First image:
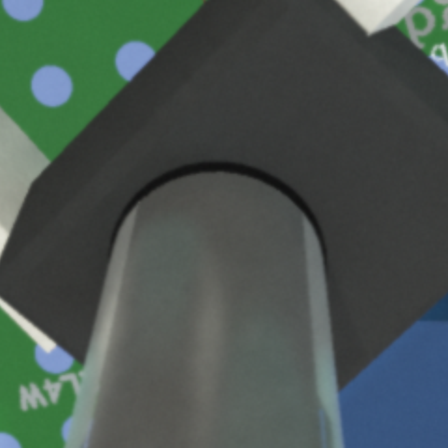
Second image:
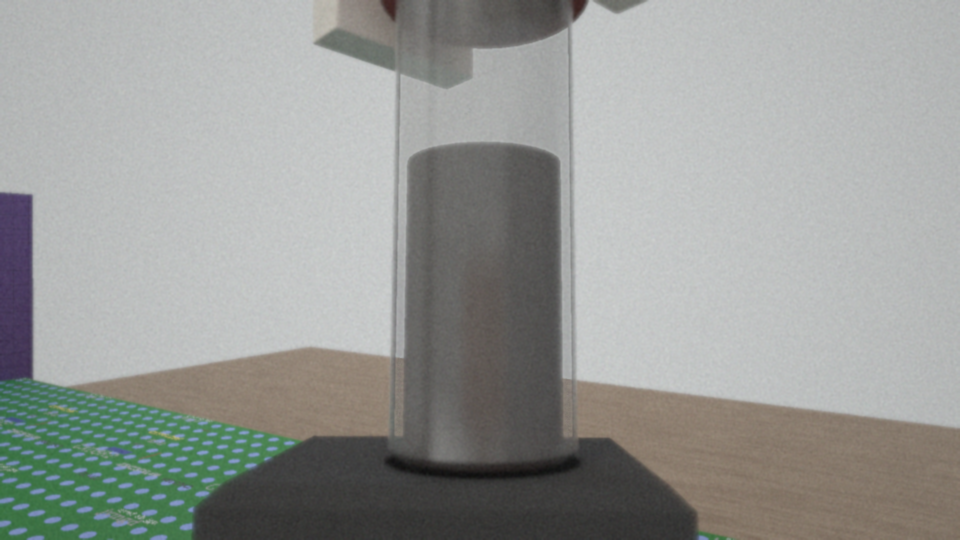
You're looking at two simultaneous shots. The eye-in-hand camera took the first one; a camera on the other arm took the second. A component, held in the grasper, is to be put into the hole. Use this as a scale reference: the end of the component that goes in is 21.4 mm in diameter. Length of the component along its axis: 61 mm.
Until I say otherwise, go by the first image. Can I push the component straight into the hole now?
Yes. It's lined up and straight, so push it straight in.
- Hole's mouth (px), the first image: (217, 262)
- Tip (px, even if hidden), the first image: (217, 265)
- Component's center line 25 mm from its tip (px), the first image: (208, 411)
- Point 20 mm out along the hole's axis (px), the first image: (210, 372)
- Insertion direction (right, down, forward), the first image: [0.03, -0.25, 0.97]
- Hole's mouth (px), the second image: (482, 459)
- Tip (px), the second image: (483, 454)
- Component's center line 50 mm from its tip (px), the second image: (484, 36)
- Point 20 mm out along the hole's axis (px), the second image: (483, 285)
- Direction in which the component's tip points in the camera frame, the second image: [0.00, 0.99, -0.11]
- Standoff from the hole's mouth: 0.6 mm
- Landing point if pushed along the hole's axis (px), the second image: (482, 459)
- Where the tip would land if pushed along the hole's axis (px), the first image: (217, 262)
